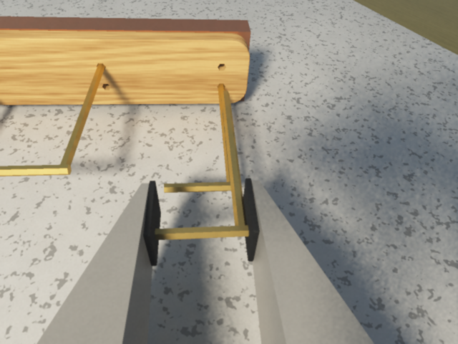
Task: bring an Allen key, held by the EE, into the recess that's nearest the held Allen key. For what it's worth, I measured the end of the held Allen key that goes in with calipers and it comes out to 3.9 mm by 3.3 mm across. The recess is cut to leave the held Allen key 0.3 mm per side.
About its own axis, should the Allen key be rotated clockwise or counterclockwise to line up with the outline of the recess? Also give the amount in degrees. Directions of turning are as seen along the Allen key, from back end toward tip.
Unclear from this view: probably between 8° clockwise and 26° counterclockwise. I'd look again from closer, or from another side.

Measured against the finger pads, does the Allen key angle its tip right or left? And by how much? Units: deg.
0°

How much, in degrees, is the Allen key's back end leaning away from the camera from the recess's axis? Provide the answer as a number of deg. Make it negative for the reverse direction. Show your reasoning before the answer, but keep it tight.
If it were straight, the Allen key would be seen about 34° from end-on
It's seen about 34° from end-on
Its back end leans 34 - 34 = 0°
Final answer: 0

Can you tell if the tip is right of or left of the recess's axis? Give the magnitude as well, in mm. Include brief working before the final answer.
Tip at [225, 93], recess at [221, 67]
Gap along the axis ≈ 23.4 mm
Pushed straight in, it lands at [222, 67]
Its miss has a component of 0.2 px right
Scale that way ≈ 1.95 px/mm
Offset = 0.2 / 1.95 = 0.1 mm
Final answer: right, 0.1 mm

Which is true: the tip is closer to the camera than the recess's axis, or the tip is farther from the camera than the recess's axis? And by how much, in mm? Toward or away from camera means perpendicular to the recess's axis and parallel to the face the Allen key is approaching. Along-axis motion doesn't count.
farther, 0.1 mm

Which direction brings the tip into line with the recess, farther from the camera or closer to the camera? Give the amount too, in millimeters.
closer, 0.1 mm
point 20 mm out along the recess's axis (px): [224, 89]
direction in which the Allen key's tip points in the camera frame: [-0.08, -0.73, 0.68]
